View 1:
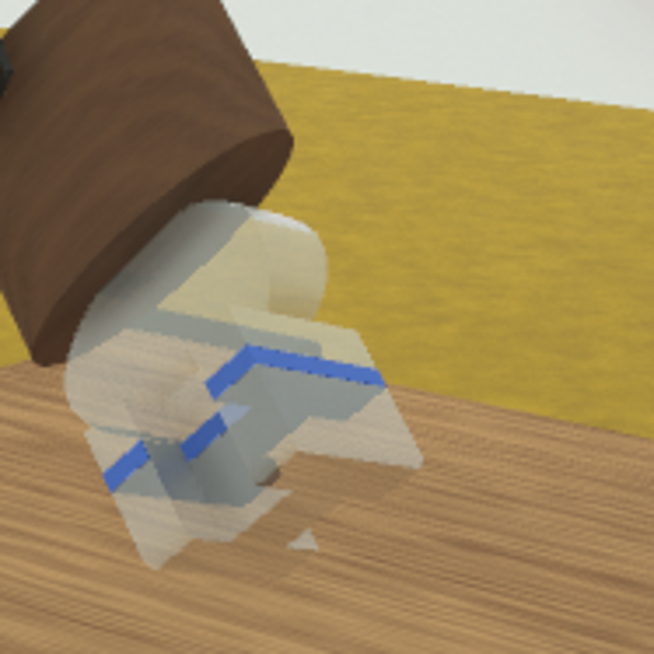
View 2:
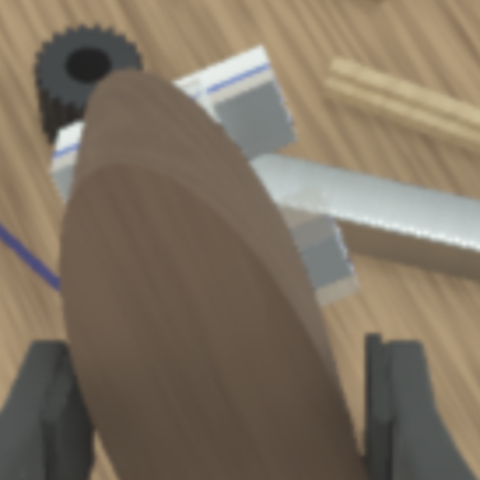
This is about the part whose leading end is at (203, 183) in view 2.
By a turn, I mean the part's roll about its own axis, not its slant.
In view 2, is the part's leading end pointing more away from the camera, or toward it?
Away

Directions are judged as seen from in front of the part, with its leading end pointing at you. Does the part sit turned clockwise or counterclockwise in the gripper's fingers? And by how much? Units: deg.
Clockwise, 22°
